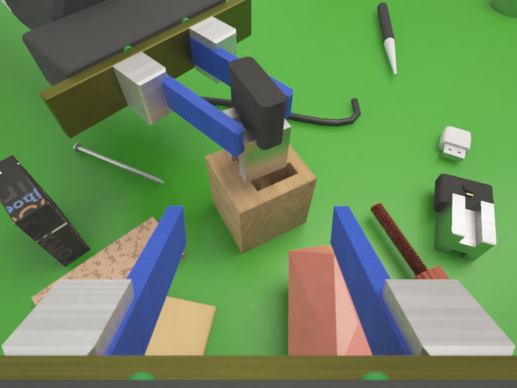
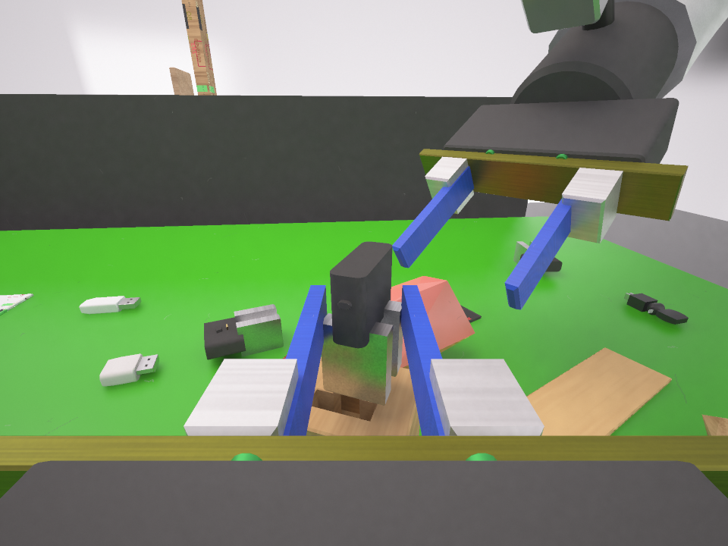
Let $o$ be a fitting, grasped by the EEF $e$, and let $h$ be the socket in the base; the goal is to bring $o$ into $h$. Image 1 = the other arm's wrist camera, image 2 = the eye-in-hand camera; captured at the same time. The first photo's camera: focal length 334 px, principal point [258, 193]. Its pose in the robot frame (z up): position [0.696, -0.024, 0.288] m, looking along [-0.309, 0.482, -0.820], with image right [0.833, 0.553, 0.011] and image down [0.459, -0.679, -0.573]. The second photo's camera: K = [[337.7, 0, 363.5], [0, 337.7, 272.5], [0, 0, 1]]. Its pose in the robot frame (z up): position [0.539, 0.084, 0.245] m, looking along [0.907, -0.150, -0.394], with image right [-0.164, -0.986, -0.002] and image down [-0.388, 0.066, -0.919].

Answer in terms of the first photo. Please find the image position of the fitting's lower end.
[255, 160]
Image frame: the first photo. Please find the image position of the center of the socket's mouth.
[266, 165]
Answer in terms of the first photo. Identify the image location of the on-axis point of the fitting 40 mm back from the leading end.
[256, 94]
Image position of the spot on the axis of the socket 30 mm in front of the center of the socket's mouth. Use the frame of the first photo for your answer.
[268, 122]
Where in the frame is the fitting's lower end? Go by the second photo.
[364, 377]
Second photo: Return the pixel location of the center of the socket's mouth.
[349, 389]
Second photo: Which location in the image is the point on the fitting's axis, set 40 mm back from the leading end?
[364, 277]
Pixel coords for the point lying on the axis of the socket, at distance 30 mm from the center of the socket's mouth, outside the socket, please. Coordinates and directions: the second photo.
[347, 320]
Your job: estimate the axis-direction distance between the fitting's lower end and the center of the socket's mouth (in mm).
7.3 mm
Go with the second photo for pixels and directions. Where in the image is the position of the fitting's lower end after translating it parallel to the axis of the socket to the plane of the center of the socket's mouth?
[364, 393]
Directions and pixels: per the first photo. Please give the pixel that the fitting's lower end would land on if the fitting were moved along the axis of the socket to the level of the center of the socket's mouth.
[255, 169]
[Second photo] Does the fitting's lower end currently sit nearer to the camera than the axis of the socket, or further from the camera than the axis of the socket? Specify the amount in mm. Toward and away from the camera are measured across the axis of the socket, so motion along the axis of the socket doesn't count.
Nearer, 2.5 mm
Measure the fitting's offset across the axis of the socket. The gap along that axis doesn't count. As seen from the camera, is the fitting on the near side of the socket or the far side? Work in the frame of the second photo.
near
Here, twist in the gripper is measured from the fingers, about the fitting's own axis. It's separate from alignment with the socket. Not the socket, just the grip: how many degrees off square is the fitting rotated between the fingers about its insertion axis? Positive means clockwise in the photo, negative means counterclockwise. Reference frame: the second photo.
20°
